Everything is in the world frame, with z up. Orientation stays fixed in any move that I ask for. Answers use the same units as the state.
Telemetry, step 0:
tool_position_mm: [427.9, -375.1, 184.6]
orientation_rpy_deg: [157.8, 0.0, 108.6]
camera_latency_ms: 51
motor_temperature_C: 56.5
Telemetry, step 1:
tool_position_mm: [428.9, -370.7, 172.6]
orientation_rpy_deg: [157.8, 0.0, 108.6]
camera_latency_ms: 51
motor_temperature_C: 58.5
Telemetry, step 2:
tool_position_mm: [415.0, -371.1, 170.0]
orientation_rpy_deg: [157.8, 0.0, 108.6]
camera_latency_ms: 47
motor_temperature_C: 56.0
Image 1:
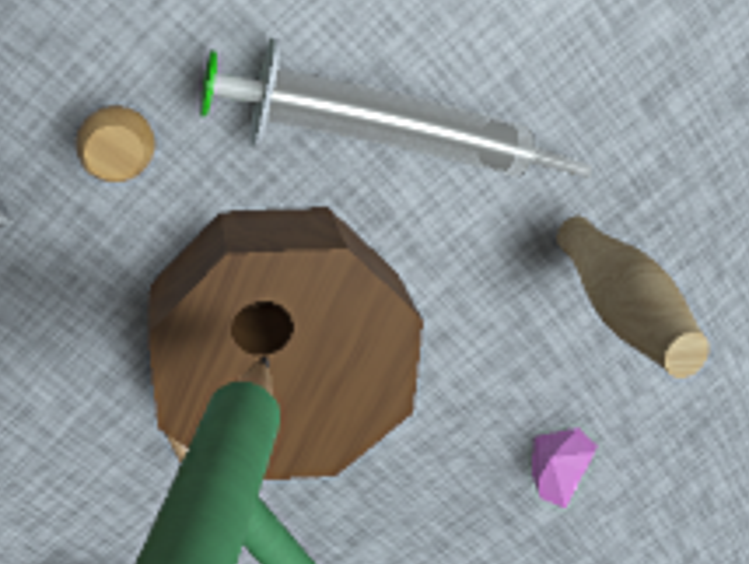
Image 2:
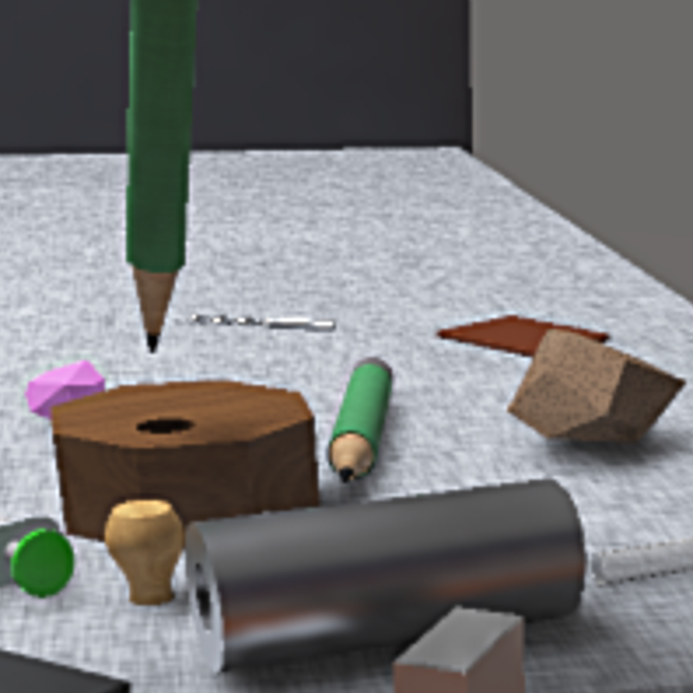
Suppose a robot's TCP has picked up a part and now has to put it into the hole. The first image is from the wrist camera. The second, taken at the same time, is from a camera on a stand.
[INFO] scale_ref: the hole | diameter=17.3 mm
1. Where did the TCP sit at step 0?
[427.9, -375.1, 184.6]
